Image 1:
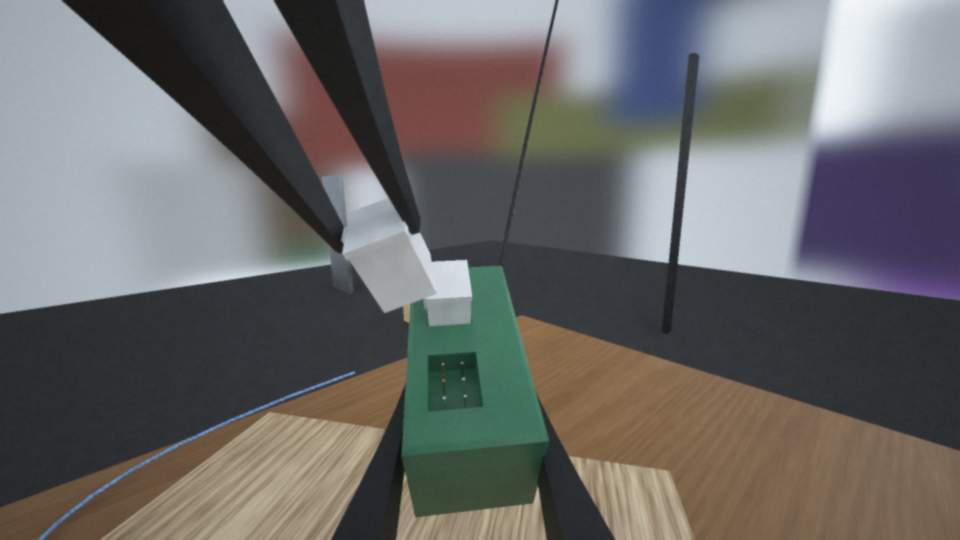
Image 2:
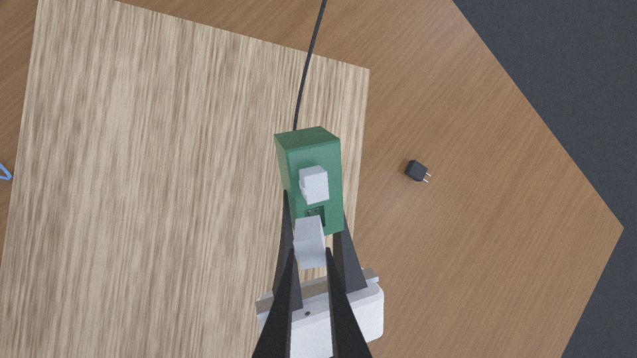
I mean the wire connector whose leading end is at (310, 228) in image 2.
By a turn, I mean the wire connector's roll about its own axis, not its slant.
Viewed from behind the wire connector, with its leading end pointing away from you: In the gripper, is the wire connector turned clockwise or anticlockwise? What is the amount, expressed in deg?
10° anticlockwise
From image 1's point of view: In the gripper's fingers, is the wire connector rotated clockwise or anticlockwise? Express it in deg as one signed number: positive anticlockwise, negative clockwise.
10
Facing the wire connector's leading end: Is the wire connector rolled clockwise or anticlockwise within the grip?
clockwise
